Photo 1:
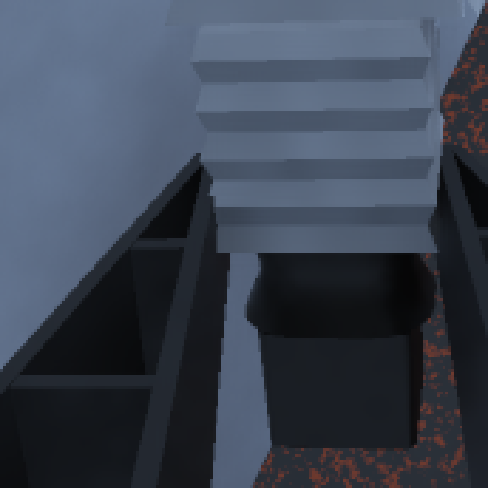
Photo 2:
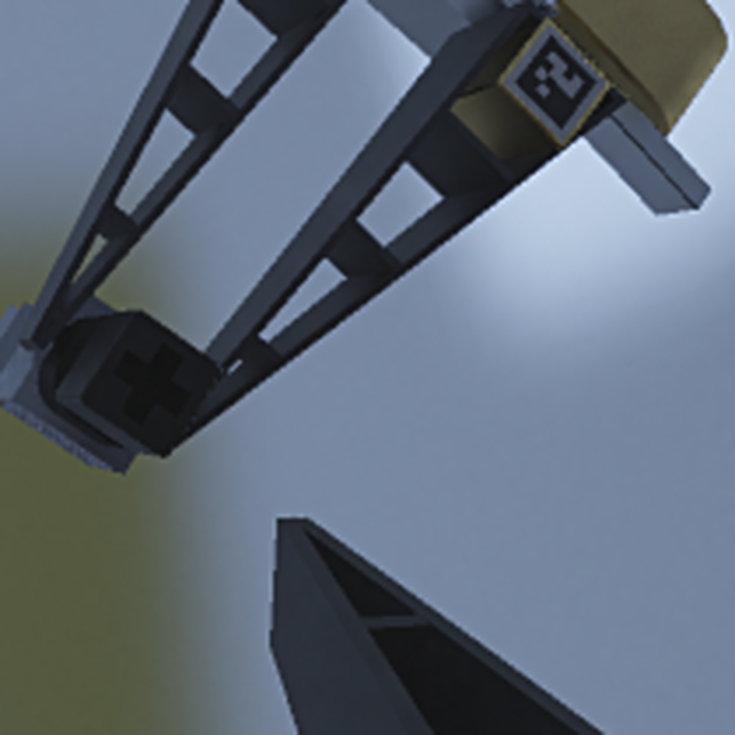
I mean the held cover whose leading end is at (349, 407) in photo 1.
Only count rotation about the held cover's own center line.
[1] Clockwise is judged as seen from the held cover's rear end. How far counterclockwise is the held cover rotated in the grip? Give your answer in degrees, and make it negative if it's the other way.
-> -7
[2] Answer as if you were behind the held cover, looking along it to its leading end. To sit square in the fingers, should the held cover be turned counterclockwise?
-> Yes
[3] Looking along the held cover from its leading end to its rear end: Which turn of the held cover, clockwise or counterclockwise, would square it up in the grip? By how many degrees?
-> 7° clockwise
